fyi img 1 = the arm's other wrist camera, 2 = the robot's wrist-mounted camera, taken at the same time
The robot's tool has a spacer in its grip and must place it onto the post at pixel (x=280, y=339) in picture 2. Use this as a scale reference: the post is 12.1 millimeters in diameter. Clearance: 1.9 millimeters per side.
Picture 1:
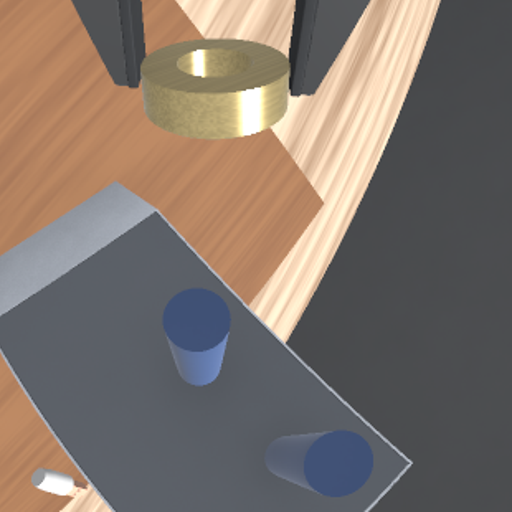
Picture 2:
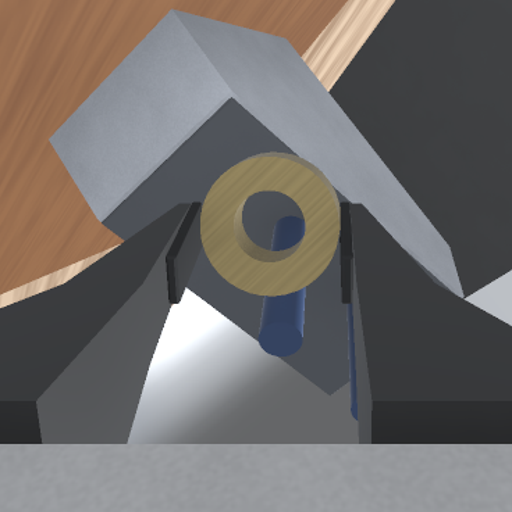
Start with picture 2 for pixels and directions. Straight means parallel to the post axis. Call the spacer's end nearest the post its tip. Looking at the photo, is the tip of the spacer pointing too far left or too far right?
It's pointing too far right.

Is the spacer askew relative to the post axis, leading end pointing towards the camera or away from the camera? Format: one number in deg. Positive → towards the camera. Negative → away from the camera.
-21

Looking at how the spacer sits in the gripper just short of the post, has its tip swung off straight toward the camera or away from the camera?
Its tip has swung 21° away from the camera.

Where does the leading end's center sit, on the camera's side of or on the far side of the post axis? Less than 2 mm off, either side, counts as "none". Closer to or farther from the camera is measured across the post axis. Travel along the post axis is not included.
camera's side

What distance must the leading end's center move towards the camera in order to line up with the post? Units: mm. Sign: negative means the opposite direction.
-44.2
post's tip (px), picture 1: [196, 319]
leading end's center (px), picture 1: [215, 103]
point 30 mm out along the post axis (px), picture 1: [193, 254]
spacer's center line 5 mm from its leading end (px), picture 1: [215, 81]
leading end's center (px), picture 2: [275, 217]
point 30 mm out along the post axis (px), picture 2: [271, 435]
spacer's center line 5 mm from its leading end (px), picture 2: [272, 222]
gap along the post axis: 7.9 mm
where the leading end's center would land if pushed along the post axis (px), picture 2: [277, 199]
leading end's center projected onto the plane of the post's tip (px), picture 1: [215, 126]

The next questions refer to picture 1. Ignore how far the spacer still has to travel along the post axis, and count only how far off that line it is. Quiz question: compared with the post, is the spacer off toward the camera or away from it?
Away from it
